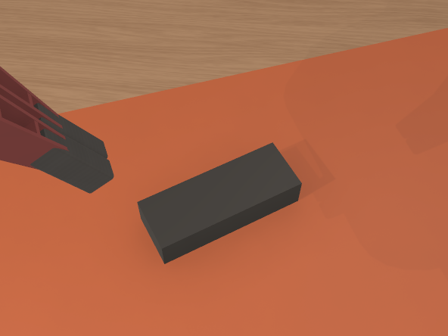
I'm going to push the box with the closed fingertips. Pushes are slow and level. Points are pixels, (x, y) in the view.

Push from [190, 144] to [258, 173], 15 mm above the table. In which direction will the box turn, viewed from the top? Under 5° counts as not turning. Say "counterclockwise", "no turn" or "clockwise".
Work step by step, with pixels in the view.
In the view, it goes mostly right.
The center of mass is at [220, 201].
The push's line passes above the center of mass.
Pushing right, above the center of mass, turns it clockwise.
Answer: clockwise
